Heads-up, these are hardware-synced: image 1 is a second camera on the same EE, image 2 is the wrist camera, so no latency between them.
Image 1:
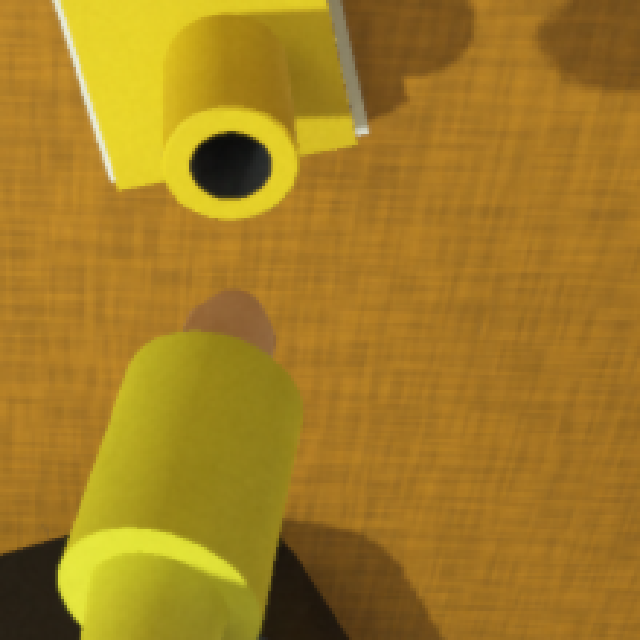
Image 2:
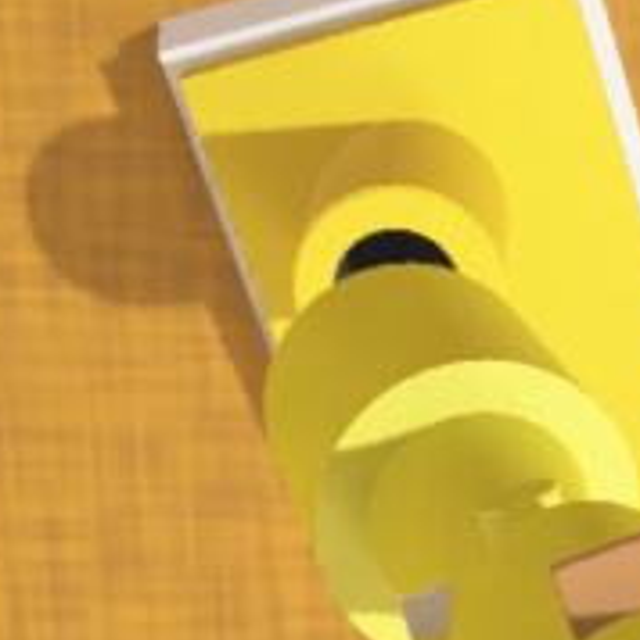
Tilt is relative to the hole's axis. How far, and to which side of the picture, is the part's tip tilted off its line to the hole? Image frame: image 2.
11° to the left
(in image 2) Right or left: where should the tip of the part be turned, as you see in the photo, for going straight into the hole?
right
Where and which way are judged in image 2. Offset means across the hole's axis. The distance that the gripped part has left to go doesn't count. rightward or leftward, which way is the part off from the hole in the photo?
leftward
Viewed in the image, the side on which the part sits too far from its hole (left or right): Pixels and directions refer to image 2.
Left
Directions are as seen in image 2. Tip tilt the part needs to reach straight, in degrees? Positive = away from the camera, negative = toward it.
-6°
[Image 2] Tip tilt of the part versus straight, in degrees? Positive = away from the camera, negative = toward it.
+6°
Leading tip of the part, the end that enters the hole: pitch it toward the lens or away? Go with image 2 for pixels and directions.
Toward the lens
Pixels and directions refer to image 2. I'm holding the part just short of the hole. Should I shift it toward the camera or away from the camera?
I should shift it away from the camera.
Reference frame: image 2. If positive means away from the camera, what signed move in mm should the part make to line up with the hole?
+2.4 mm
